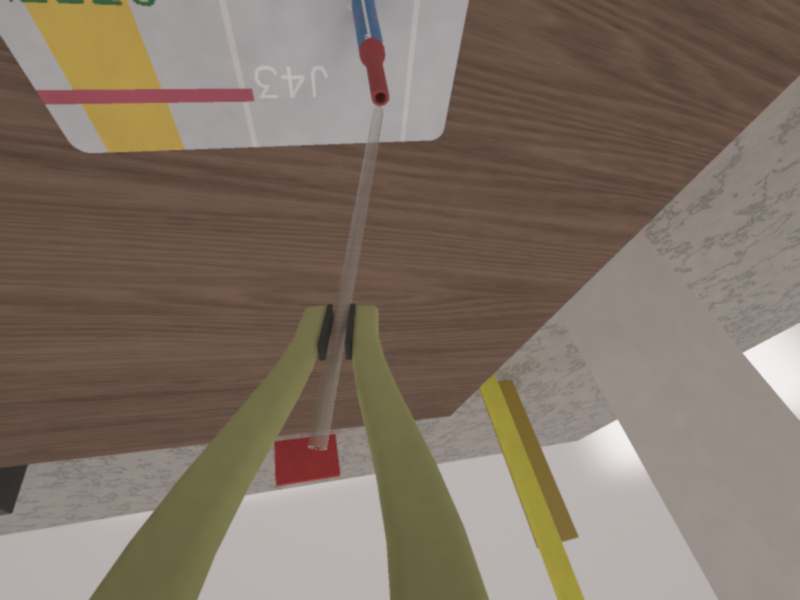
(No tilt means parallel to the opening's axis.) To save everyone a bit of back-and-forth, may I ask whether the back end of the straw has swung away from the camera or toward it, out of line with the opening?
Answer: Toward
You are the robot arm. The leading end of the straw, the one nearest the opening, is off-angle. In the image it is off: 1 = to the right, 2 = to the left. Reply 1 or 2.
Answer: 1
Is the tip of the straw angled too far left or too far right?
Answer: Too far right
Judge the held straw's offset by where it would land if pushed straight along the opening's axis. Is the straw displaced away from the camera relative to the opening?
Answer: No
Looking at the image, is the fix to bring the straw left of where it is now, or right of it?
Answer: The fix is to bring it right.
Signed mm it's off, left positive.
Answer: 2.0 mm
